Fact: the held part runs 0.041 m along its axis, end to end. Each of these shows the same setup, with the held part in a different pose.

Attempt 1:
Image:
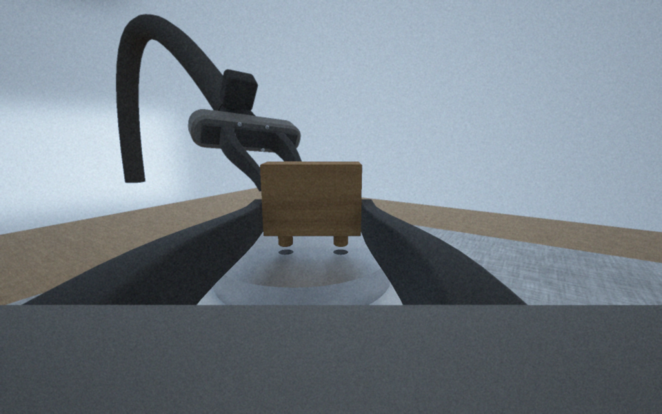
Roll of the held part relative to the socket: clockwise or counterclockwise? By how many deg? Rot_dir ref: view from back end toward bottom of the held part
0°

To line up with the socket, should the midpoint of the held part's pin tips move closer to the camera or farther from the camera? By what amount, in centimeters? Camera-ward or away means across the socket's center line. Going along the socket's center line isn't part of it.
0.00 cm

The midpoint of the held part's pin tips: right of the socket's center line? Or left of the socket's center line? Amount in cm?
0.00 cm

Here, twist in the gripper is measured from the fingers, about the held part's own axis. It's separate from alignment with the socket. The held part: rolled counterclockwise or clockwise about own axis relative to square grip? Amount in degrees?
0°

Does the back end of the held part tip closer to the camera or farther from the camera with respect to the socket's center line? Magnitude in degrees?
0°

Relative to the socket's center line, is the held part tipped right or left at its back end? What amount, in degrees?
0°
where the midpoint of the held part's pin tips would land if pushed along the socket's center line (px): [313, 252]

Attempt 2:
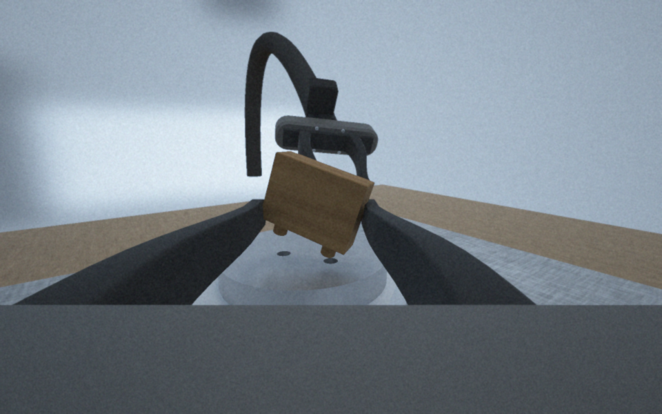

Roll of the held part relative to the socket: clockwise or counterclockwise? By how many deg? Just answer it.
counterclockwise, 2°

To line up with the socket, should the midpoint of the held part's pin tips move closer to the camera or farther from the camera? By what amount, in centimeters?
farther, 0.55 cm

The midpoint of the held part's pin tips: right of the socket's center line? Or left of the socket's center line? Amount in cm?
left, 0.17 cm

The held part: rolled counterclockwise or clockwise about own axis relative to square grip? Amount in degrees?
clockwise, 21°

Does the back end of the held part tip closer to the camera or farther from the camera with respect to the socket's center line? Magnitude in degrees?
closer, 7°

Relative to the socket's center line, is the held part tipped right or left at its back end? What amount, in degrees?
right, 16°
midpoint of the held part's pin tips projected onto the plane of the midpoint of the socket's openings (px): [303, 261]
